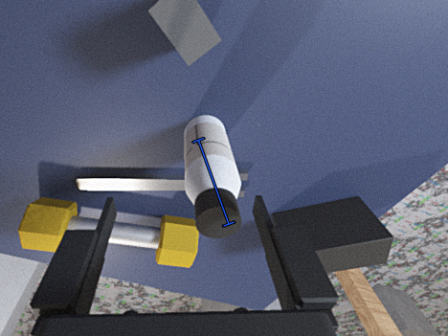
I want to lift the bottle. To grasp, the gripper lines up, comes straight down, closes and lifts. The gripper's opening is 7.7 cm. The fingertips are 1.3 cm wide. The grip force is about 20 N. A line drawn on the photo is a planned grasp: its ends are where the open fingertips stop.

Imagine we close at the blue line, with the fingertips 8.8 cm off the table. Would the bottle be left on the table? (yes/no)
no
